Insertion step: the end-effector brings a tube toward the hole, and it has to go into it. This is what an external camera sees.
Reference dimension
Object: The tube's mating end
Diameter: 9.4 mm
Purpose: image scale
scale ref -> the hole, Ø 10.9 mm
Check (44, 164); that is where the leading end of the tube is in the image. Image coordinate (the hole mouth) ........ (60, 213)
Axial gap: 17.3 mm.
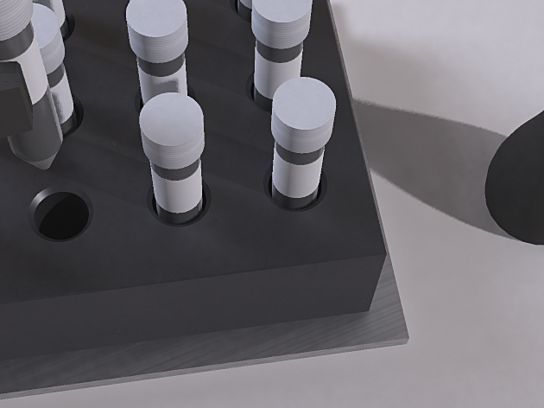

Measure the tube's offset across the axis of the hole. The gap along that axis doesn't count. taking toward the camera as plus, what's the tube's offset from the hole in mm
-0.7 mm
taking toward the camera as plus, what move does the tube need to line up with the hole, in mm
+0.7 mm
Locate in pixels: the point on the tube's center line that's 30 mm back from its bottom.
(11, 63)
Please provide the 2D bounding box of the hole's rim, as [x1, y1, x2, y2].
[33, 189, 88, 237]
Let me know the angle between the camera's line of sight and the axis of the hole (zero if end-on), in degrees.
30°
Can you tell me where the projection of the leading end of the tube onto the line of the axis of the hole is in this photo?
(46, 167)
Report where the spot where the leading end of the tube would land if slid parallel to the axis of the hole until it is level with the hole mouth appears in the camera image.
(58, 210)
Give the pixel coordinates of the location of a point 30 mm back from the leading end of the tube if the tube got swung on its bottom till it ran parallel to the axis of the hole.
(11, 62)
